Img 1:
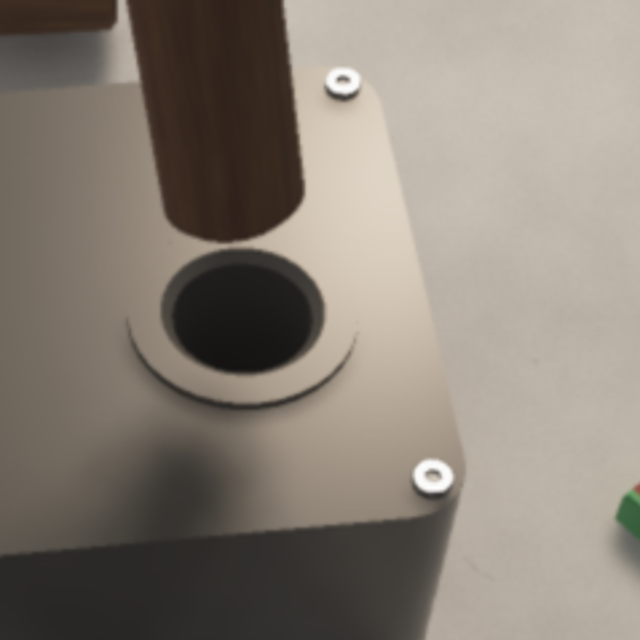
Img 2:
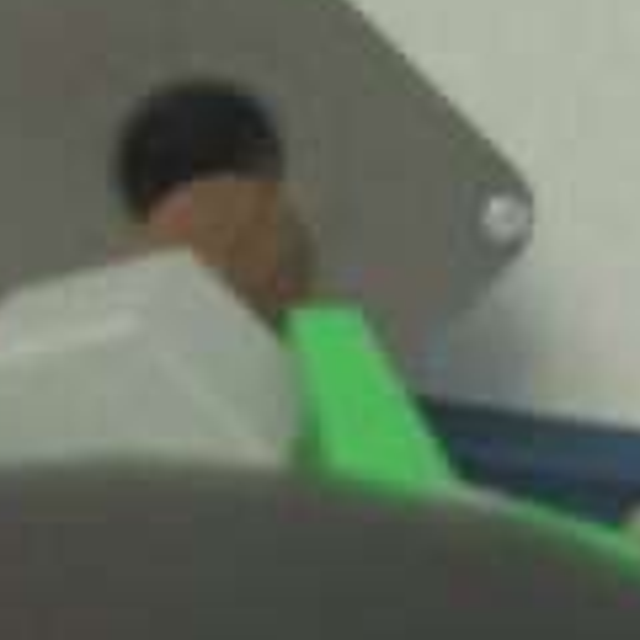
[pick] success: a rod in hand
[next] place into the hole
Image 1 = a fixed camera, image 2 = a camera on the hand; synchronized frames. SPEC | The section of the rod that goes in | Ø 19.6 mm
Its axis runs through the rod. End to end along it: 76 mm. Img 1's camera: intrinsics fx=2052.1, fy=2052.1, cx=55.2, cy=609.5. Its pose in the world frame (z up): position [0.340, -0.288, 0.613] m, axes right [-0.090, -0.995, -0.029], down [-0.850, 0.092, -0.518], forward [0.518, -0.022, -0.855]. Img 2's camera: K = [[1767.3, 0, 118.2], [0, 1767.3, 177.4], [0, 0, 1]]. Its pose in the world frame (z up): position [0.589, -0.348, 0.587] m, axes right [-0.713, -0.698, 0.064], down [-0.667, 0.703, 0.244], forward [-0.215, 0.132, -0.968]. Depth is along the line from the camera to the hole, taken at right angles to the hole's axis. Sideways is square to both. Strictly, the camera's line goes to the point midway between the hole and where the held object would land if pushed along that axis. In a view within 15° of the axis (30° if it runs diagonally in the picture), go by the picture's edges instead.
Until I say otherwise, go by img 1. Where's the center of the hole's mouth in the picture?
(242, 310)

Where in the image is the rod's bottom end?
(235, 205)

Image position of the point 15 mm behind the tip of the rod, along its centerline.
(221, 113)

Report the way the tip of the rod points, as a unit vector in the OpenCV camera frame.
[0.18, 0.67, 0.72]

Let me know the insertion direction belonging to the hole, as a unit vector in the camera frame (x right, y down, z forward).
[0.03, 0.52, 0.85]

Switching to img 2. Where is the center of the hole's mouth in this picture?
(204, 172)

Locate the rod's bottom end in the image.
(229, 260)

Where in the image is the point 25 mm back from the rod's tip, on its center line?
(195, 319)

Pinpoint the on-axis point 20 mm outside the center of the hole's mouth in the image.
(223, 214)

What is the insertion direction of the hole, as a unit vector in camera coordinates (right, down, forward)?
[-0.06, -0.24, 0.97]

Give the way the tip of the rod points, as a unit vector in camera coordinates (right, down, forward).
[0.19, -0.19, 0.96]

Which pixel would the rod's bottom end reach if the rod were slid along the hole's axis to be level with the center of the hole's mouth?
(203, 200)

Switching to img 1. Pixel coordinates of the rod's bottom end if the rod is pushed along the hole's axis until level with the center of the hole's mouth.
(227, 325)

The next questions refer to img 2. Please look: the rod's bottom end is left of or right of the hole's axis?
Left

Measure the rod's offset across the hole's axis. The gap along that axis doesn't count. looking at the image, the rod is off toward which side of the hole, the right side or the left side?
the left side

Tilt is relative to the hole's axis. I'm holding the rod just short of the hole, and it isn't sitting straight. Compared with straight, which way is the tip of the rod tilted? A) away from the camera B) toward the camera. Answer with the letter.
A

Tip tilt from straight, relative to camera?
9° away from the camera.

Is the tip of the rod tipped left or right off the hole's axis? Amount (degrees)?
12° right

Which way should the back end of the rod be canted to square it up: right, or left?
It should be canted right.

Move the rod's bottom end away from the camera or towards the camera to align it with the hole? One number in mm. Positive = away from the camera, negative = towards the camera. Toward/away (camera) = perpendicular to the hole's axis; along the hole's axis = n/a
-3.4

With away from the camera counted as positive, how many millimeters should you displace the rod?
-3.4 mm

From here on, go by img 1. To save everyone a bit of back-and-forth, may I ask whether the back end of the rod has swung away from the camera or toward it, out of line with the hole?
Away

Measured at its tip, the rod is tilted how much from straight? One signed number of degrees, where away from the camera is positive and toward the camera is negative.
-11°
